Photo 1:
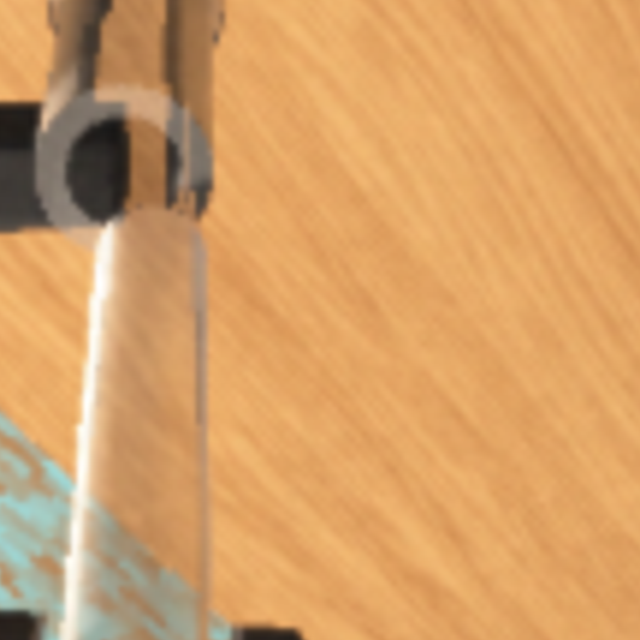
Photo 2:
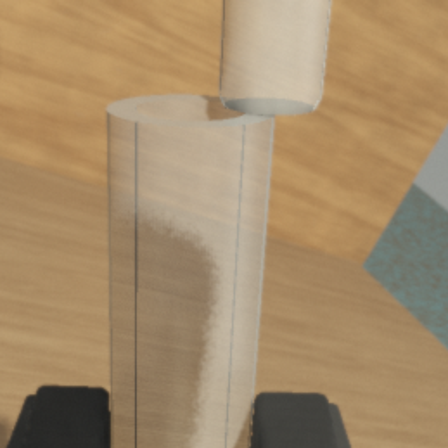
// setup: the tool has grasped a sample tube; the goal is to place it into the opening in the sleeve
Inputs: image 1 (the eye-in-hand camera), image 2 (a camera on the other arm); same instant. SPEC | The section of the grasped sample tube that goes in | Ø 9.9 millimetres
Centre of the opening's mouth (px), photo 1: [124, 173]
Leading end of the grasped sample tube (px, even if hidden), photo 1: [152, 253]
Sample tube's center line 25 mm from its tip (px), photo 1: [147, 376]
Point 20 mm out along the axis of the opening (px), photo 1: [117, 264]
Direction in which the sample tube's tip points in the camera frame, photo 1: [0.00, -0.53, 0.85]
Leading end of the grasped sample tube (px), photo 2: [269, 106]
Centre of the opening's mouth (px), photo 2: [190, 109]
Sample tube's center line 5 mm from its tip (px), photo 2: [273, 49]
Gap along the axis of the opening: 0.2 mm
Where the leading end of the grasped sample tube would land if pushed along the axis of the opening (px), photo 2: [269, 107]
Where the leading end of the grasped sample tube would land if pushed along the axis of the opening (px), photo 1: [152, 252]
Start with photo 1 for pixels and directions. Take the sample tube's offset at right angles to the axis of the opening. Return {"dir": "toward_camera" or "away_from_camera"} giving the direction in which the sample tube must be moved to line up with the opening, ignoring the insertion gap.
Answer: {"dir": "toward_camera"}
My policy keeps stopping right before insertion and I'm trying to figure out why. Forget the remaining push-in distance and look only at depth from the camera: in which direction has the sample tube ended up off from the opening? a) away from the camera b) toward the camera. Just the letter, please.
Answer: a
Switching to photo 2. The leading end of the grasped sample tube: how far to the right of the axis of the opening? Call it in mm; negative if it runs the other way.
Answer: 7.5
